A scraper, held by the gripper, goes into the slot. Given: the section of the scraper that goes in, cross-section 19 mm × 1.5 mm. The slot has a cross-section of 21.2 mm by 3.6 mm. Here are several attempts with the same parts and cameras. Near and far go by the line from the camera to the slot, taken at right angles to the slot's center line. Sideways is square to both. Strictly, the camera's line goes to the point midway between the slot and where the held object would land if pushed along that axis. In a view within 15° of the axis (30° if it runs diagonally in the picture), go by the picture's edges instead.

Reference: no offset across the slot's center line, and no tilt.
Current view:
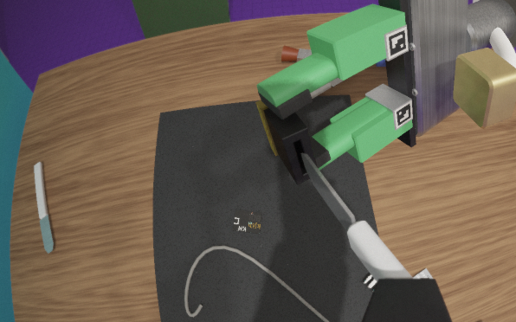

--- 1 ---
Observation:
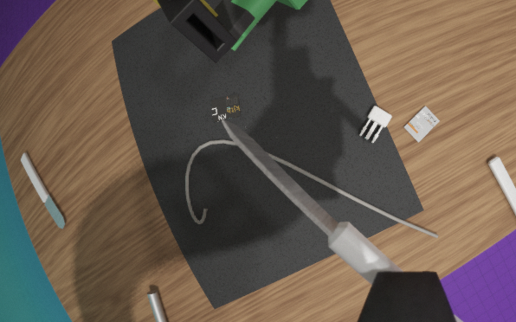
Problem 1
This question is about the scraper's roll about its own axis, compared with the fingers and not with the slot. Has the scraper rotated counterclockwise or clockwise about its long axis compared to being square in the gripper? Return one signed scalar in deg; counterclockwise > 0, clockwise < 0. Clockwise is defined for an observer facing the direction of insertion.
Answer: +32

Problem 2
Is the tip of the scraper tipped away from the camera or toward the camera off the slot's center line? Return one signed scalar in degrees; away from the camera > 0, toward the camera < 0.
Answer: -21

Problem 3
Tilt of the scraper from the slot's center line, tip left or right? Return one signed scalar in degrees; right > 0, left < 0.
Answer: -6

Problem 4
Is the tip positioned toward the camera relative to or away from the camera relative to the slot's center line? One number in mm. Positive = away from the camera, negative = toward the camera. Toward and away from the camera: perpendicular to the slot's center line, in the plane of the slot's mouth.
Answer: +9

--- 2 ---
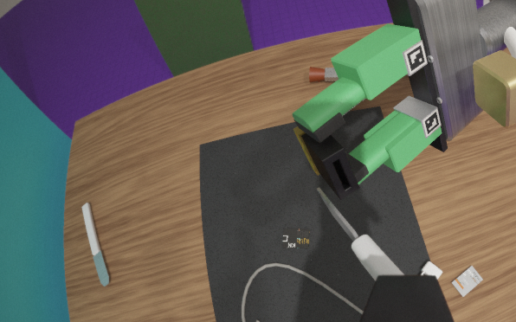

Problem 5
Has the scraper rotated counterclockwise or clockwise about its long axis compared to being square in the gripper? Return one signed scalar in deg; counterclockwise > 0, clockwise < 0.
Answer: +9

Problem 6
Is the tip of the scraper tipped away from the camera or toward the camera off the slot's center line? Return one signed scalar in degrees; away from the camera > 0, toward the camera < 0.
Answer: +9

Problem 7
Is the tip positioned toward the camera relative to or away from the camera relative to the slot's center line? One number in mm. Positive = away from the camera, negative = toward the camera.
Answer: 0

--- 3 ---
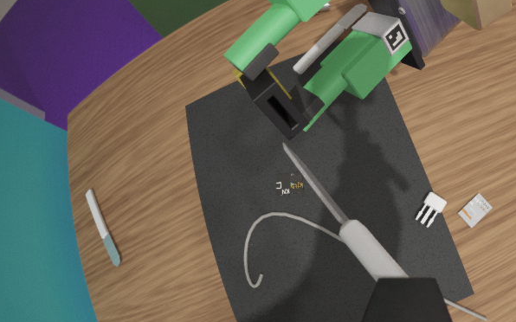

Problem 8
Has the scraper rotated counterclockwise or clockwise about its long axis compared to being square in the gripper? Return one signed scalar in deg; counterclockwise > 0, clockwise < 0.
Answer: +21

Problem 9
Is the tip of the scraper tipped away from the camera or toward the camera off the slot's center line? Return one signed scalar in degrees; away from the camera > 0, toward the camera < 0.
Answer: -9

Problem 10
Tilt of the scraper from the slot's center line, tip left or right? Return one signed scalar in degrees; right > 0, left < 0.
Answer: -2

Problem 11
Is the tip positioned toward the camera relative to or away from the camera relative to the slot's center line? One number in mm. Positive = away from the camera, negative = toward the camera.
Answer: +9

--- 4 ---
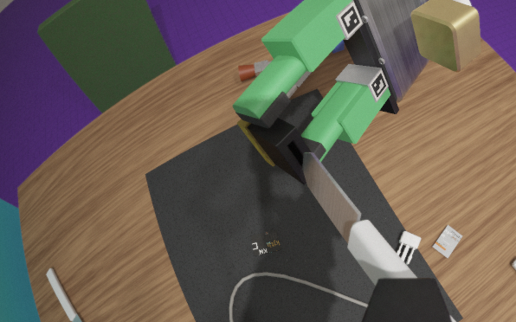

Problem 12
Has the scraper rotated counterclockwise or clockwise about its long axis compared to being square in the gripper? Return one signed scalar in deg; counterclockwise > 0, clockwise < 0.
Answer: -18

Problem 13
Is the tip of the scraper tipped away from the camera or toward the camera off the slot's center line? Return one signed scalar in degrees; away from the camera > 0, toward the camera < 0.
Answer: +3

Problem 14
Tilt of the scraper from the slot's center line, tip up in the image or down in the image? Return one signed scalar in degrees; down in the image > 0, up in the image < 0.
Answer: -15

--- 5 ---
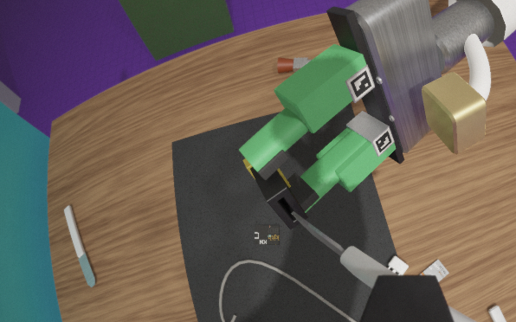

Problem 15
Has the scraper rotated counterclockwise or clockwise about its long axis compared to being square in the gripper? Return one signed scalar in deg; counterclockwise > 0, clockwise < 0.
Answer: +13

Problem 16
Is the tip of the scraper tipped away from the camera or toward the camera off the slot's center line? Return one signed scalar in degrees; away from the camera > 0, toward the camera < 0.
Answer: +18

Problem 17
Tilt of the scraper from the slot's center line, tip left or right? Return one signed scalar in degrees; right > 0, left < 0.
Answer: -11

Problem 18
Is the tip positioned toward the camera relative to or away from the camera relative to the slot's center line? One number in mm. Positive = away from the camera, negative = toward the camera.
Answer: -4

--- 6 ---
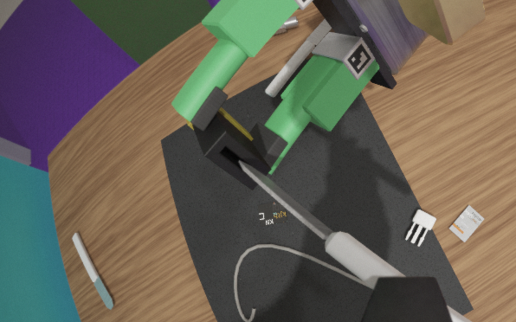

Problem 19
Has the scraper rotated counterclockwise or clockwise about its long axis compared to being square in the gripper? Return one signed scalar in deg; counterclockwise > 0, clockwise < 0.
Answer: +28

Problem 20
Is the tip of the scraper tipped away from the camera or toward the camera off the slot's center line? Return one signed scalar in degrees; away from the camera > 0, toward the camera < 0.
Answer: -16

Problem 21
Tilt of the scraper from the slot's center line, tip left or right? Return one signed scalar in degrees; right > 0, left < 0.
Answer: -13

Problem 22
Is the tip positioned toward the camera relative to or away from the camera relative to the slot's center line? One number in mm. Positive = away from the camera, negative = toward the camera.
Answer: 0

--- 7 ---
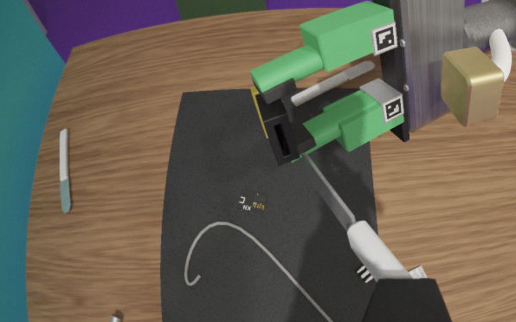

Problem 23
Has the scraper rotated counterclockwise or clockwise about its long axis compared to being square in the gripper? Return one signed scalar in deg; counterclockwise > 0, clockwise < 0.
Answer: 0

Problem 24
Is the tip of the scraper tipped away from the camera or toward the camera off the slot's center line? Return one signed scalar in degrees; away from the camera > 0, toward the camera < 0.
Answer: -1

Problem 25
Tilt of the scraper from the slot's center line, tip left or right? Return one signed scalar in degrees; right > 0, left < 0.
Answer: -7
